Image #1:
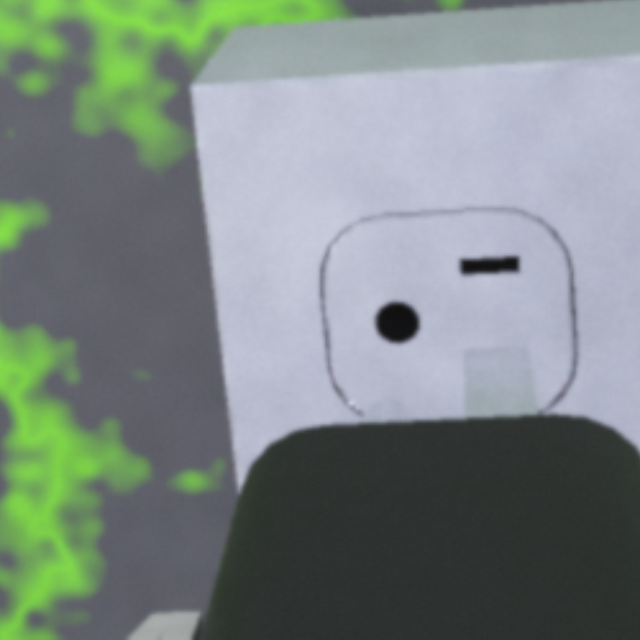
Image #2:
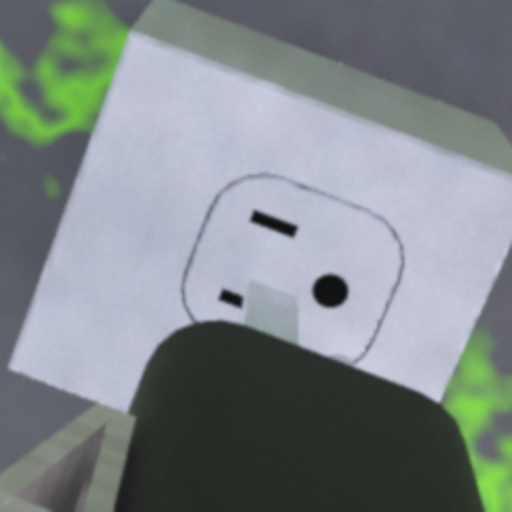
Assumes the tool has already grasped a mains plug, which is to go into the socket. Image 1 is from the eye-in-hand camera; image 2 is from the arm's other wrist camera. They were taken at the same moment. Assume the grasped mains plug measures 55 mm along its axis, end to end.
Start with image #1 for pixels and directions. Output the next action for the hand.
It's lined up and straight, so slide it straight in.

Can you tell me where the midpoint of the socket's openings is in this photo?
[448, 320]

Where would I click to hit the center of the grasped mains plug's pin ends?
[448, 415]

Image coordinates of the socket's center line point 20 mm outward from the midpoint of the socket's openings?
[448, 407]

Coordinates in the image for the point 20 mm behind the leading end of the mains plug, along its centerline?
[448, 538]

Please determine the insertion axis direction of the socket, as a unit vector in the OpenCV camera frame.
[0.07, -0.21, 0.97]

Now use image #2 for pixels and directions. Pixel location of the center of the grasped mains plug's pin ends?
[291, 353]

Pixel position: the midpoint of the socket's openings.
[291, 276]

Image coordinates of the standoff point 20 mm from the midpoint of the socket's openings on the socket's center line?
[292, 345]

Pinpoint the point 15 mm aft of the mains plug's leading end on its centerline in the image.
[291, 421]

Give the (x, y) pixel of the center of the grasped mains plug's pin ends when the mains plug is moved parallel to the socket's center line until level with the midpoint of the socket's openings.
[291, 277]

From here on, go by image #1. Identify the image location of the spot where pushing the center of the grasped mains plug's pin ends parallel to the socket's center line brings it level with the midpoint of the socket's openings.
[448, 319]
